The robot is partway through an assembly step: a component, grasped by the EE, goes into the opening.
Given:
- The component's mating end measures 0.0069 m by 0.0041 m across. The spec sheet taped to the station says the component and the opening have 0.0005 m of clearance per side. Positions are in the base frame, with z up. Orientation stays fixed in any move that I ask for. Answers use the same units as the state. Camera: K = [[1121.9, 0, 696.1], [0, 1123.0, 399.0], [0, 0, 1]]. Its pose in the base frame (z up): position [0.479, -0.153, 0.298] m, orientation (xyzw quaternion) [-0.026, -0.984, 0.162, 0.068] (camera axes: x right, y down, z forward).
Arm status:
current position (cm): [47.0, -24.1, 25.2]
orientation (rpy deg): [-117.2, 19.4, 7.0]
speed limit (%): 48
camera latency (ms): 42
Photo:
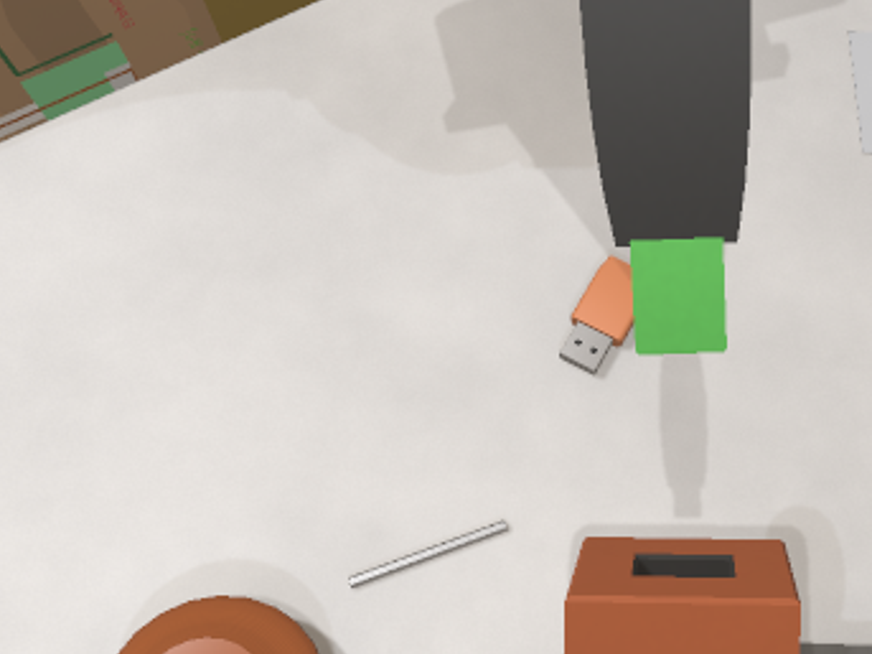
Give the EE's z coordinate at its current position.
25.2
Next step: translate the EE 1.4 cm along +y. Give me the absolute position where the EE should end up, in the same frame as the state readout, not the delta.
[47.0, -22.7, 25.2]
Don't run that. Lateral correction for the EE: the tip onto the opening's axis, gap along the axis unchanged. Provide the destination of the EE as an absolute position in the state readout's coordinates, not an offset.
[46.9, -24.3, 24.8]
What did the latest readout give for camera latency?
42 ms
